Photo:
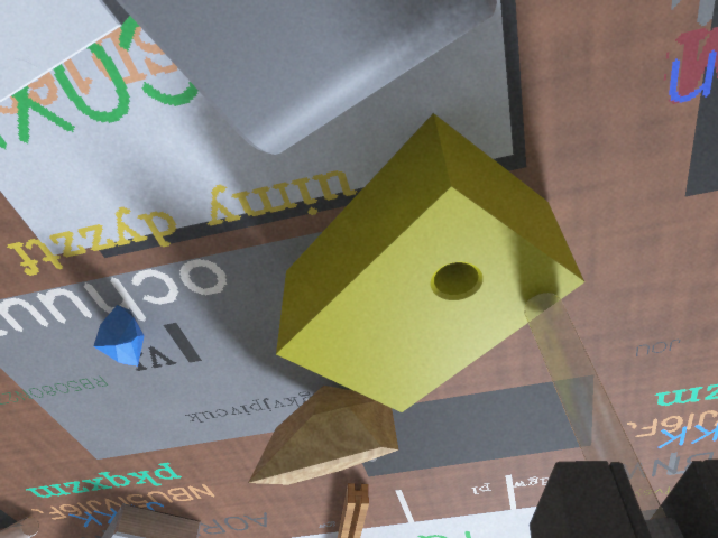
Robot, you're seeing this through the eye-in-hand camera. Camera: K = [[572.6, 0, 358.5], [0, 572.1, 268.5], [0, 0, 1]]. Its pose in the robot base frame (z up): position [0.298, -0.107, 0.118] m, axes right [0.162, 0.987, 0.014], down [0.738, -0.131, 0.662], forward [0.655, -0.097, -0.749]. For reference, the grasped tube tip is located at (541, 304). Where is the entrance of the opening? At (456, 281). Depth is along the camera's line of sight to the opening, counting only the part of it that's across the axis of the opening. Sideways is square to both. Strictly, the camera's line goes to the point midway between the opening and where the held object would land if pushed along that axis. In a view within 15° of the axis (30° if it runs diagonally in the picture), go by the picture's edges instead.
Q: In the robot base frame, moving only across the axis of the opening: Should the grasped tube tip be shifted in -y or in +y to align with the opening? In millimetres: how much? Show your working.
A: Move right ≈ -15.7 mm, along [-0.19, 0.98, 0.00]
Move away from the camera ≈ -12.4 mm, along [0.98, 0.19, 0.00]
y: -15.7 × 0.98 + -12.4 × 0.19 = -17.7 mm
=> -y, 17.7 mm
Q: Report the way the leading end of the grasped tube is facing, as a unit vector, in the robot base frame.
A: [-0.12, -0.10, -0.99]
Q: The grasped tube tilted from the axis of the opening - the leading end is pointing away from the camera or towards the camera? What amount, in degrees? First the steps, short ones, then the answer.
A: If it were straight, the grasped tube would be seen about 48° from end-on
It's seen about 56° from end-on
Its back end leans 56 - 48 = 8° away from the camera, so its leading end points towards the camera
=> Towards, 8°
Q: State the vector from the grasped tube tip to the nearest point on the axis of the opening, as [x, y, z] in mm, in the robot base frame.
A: [-9.1, -17.8, 0.0]
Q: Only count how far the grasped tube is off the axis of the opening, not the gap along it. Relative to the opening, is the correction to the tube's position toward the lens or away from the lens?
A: Toward the lens
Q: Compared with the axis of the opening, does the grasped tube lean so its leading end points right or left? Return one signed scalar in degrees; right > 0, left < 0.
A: -4
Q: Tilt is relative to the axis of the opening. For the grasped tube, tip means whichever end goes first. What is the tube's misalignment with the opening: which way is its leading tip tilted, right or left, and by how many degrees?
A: Left, 4 degrees
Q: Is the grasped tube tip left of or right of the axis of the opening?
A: Right
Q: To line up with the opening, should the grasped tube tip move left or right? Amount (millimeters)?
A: Left, 15.7 mm
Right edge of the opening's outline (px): (478, 275)
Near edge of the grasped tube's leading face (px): (539, 294)
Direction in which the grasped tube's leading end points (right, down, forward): [-0.13, -0.73, 0.67]
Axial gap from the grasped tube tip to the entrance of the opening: 0.7 mm
